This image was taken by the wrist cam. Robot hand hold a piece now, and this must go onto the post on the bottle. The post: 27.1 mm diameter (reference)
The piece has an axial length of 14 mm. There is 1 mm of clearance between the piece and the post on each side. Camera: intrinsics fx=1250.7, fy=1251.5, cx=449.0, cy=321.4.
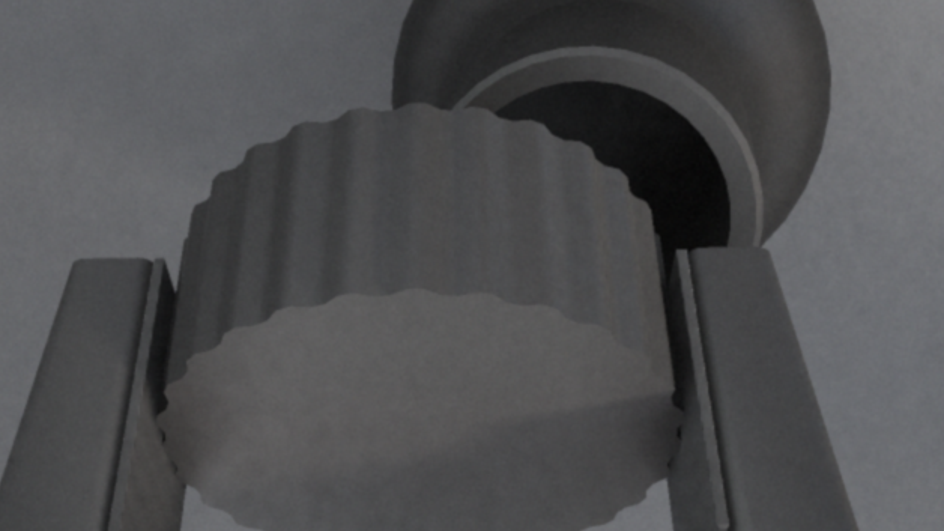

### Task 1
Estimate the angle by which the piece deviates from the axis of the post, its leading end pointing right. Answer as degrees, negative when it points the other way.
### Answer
-15
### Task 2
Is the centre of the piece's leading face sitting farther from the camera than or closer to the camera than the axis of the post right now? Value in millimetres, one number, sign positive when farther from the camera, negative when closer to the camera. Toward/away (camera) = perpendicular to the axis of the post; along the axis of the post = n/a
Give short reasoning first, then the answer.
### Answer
Leading end at [422, 276], post at [585, 221]
Gap along the axis ≈ 12.0 mm
Pushed straight on, it lands at [449, 218]
Its miss has a component of 37.5 px farther from the camera
Scale that way ≈ 11.93 px/mm
Offset = 37.5 / 11.93 = 3.1 mm
Final answer: +3.1
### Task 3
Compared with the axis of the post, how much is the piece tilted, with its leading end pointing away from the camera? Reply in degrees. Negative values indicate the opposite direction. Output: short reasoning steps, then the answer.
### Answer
If it were straight, the piece would be seen about 25° from end-on
It's seen about 52° from end-on
Its back end leans 52 - 25 = 27° farther from the camera, so its leading end points closer to the camera
Final answer: -27
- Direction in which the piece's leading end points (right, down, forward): [-0.01, -0.81, 0.59]
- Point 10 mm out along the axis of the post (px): [577, 269]
